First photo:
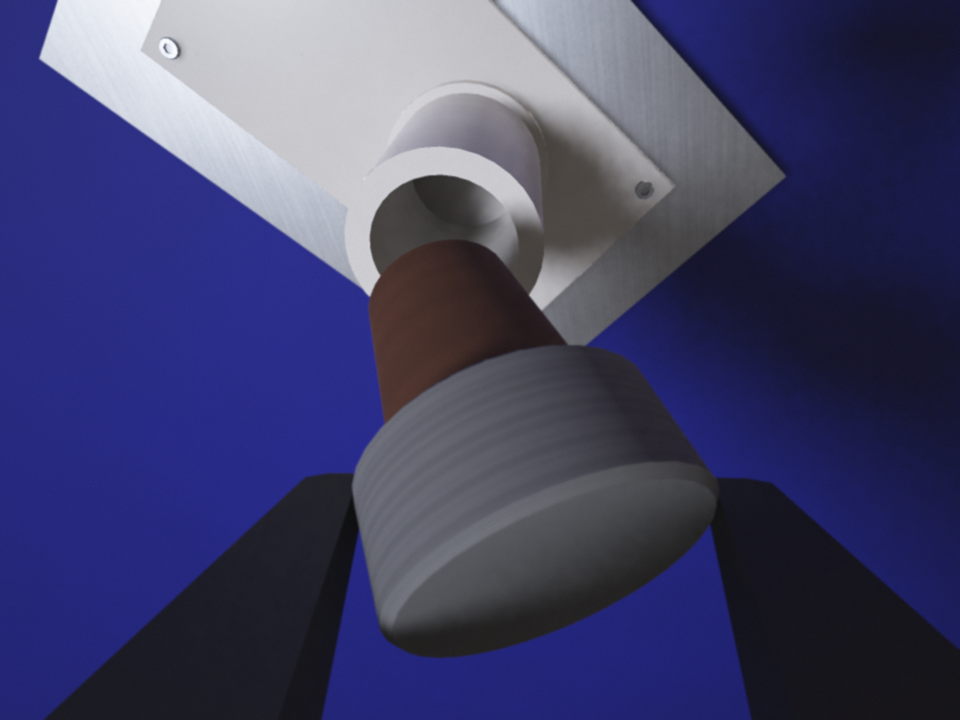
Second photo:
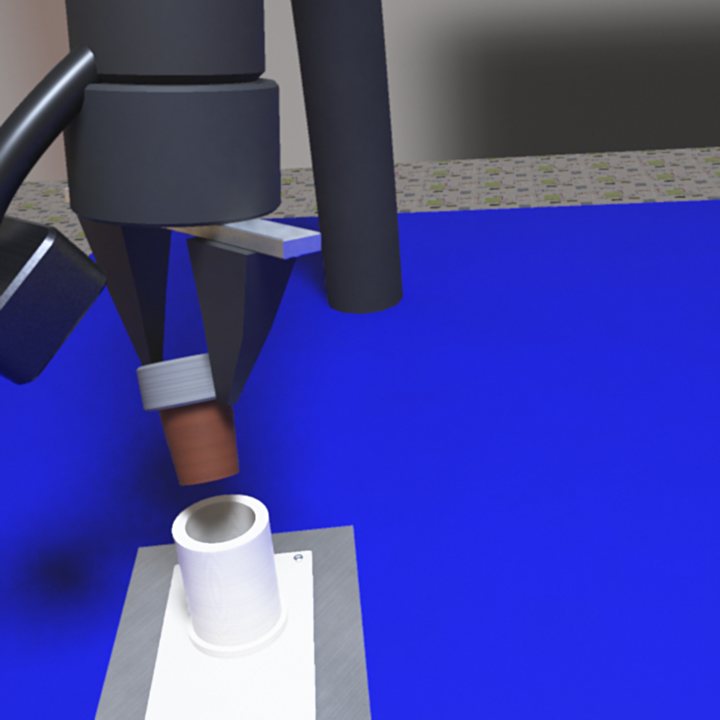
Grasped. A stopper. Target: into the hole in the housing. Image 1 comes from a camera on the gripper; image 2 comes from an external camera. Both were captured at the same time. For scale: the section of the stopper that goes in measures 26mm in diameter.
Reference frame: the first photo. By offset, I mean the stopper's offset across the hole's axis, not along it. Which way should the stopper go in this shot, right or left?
It should go left.
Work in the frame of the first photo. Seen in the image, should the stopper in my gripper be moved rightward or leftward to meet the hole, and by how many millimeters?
Leftward, 2 mm
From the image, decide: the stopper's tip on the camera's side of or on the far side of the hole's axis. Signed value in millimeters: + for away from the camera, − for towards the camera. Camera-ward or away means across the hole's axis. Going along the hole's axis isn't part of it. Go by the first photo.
-1
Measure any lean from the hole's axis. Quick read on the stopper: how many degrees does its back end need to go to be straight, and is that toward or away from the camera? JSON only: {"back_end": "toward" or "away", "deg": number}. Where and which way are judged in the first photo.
{"back_end": "toward", "deg": 5.4}
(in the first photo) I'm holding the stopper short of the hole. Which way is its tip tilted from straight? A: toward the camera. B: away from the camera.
A
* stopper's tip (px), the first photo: [441, 301]
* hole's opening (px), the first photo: [444, 249]
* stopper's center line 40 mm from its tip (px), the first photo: [545, 541]
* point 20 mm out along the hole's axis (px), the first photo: [427, 306]
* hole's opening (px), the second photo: [220, 521]
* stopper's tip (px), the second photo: [209, 478]
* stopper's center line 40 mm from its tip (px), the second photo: [188, 370]
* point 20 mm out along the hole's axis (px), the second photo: [212, 476]
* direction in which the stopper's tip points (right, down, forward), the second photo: [0.19, 0.98, 0.01]
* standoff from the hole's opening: 19 mm
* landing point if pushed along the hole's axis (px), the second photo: [217, 520]
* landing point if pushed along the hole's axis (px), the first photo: [454, 249]
